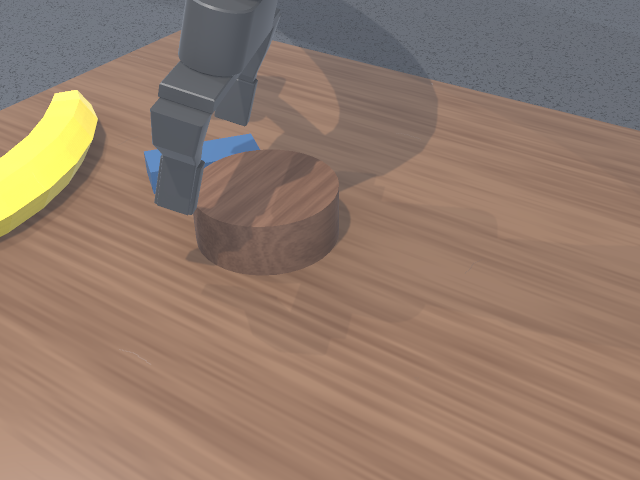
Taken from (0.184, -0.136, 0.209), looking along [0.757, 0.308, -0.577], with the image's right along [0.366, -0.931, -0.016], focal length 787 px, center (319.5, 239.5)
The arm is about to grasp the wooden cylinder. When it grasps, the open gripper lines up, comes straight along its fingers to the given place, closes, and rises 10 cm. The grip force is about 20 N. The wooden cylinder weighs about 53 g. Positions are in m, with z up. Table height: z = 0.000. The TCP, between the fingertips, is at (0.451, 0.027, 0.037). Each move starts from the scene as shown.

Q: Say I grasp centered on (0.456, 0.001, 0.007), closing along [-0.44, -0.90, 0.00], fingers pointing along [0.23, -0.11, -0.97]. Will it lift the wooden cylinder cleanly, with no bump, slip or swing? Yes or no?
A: Yes

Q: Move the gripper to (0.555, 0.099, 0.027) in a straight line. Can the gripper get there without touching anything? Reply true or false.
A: true
